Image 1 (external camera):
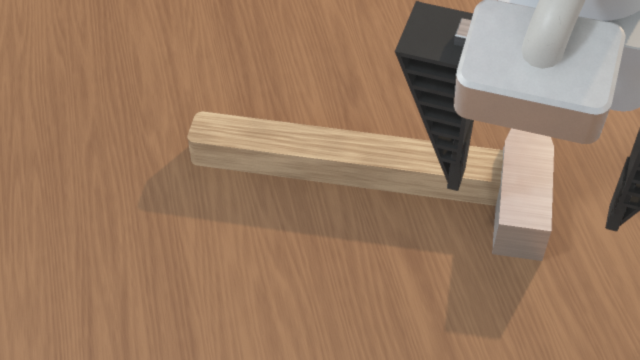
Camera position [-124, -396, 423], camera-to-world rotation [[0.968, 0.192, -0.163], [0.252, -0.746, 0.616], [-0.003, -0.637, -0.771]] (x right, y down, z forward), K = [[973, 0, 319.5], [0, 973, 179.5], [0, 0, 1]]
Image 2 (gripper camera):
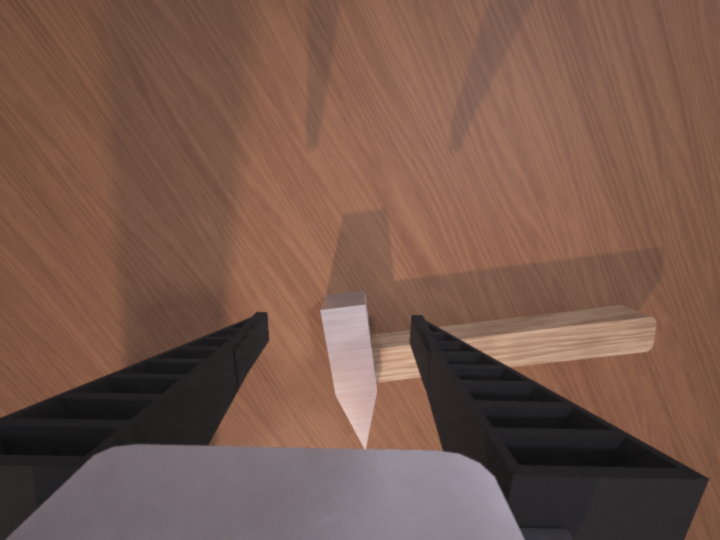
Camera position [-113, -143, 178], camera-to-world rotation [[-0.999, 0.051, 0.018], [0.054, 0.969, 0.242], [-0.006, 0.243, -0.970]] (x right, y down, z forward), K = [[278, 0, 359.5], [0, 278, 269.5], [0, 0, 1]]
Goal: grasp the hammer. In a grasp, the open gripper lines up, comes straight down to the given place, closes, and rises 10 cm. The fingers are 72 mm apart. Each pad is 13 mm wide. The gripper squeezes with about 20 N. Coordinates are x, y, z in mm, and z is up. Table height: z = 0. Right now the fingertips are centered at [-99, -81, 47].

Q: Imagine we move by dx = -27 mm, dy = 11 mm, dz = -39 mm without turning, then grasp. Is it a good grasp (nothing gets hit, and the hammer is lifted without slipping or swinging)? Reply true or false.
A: false

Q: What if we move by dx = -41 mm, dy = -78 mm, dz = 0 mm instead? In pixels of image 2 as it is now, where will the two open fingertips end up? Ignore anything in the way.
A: [338, 159] and [502, 162]

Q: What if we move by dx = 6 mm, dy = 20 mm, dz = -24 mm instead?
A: [276, 340] and [394, 342]
